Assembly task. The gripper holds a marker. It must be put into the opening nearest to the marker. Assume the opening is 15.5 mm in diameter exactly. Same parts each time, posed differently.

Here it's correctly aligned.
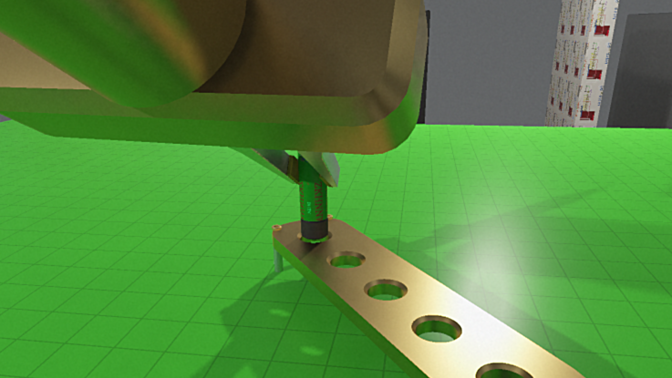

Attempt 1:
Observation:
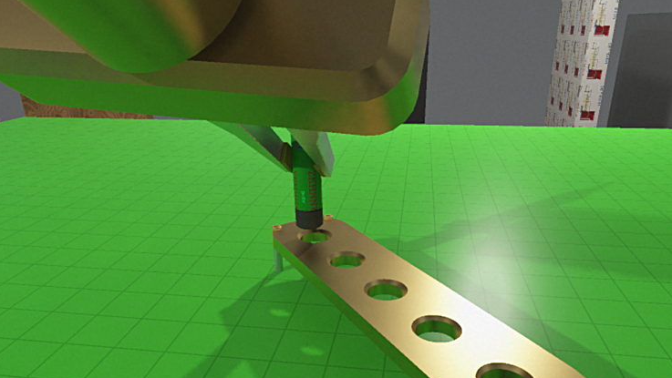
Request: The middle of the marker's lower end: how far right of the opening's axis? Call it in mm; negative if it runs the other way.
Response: -3
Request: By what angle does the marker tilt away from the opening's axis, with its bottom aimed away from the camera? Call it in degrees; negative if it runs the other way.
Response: 0
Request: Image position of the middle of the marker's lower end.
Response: (309, 225)
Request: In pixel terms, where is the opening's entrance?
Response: (314, 235)
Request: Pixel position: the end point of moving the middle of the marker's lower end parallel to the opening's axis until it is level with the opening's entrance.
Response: (310, 235)
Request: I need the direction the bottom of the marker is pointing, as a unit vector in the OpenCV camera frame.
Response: [0.02, 0.93, 0.37]

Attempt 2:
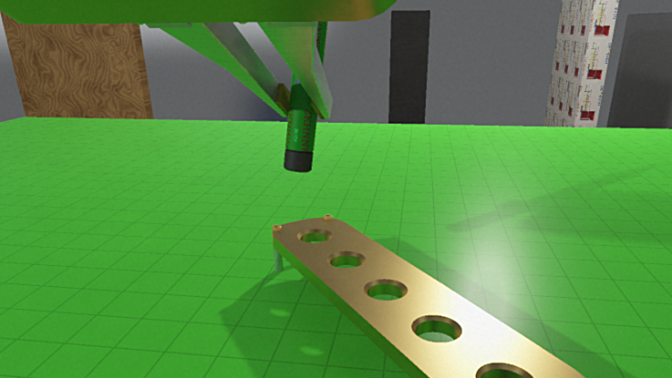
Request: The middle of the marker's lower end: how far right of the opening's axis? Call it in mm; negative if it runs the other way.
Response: -8
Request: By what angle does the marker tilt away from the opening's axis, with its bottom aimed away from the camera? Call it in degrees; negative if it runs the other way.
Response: -6
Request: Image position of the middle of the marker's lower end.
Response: (297, 170)
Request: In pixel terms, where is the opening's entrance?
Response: (314, 235)
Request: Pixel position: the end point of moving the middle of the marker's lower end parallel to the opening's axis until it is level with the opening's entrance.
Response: (300, 234)
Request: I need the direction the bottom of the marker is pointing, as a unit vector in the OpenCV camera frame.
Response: [-0.13, 0.96, 0.26]

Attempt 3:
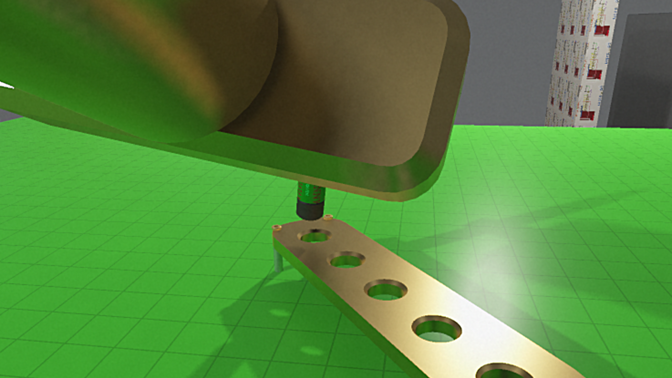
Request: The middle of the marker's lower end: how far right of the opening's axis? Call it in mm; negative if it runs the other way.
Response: -2
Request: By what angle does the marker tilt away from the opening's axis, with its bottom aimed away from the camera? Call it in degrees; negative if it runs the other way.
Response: 10
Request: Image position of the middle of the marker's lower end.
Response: (309, 214)
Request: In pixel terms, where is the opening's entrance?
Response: (314, 235)
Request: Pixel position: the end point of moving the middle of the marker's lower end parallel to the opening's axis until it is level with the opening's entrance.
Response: (310, 234)
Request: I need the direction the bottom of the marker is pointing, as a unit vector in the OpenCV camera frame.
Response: [-0.11, 0.85, 0.51]

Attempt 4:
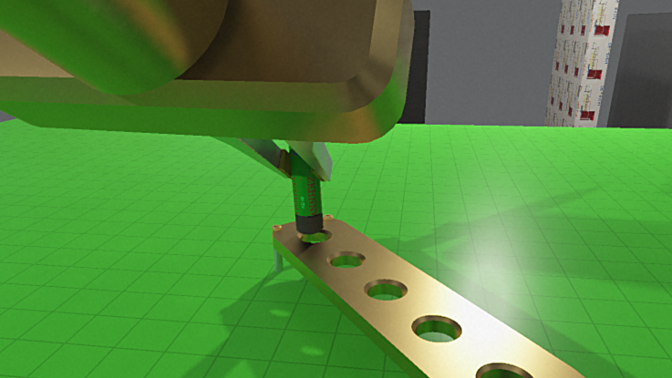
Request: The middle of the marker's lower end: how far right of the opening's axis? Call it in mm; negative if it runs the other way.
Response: -2
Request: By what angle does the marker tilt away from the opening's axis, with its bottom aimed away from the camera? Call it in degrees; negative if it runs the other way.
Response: 1
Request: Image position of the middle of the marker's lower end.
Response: (310, 229)
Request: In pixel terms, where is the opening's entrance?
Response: (314, 235)
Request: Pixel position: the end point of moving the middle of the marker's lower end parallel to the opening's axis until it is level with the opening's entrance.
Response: (310, 234)
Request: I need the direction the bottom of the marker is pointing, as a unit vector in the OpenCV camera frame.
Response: [0.05, 0.92, 0.39]
